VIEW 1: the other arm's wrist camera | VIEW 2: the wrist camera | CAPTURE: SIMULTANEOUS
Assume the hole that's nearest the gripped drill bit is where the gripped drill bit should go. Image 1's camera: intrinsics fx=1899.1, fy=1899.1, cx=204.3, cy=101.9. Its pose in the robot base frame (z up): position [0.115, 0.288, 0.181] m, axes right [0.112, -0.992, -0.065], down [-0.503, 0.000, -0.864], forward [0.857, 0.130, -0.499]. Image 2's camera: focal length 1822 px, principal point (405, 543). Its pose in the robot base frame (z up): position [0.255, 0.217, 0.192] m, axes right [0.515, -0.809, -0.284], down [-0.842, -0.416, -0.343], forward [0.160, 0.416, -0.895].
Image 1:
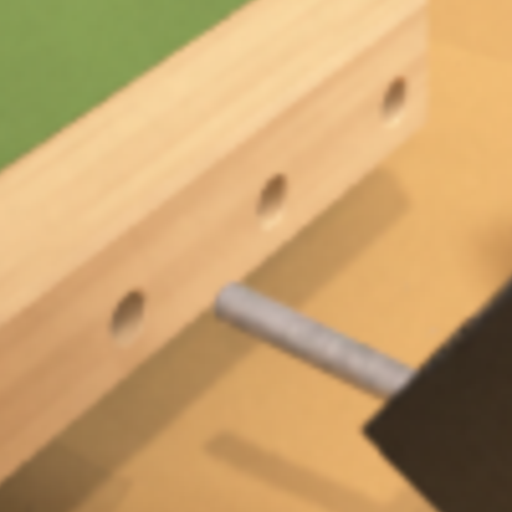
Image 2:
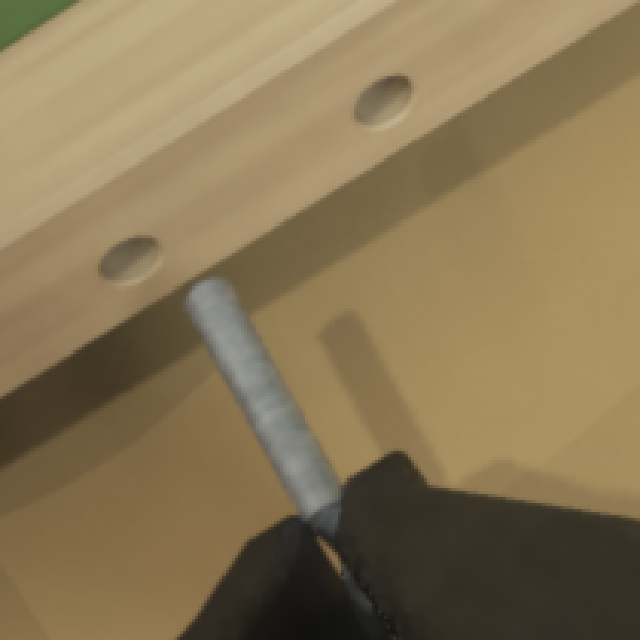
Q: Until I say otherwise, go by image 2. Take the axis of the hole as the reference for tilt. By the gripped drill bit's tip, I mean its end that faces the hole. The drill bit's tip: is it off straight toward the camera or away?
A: Toward, by 6°.
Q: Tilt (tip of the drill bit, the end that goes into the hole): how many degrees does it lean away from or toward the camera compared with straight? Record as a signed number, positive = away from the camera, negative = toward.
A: -6°
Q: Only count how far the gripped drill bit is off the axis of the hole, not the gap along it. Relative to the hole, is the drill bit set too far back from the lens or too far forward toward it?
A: Too far forward toward the lens, 3.8 mm.
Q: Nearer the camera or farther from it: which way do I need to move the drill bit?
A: Farther from it.
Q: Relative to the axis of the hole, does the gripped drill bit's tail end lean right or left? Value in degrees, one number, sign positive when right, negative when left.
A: 1
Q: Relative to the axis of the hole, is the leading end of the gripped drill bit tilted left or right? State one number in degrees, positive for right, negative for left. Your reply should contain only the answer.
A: -1
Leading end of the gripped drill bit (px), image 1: (223, 299)
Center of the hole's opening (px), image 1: (129, 317)
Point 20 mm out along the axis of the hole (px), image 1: (267, 374)
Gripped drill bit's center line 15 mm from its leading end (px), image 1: (330, 352)
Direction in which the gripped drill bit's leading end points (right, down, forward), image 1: [-0.80, -0.34, 0.49]
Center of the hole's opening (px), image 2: (131, 261)
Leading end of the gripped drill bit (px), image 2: (205, 291)
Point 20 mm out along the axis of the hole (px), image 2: (209, 413)
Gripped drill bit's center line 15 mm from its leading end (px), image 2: (274, 415)
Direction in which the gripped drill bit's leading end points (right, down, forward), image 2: [-0.46, -0.82, 0.35]
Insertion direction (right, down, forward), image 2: [-0.44, -0.79, 0.44]
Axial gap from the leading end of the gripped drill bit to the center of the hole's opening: 10.0 mm
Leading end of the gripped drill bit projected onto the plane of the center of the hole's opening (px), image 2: (165, 217)
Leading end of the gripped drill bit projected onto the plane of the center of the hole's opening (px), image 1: (156, 273)
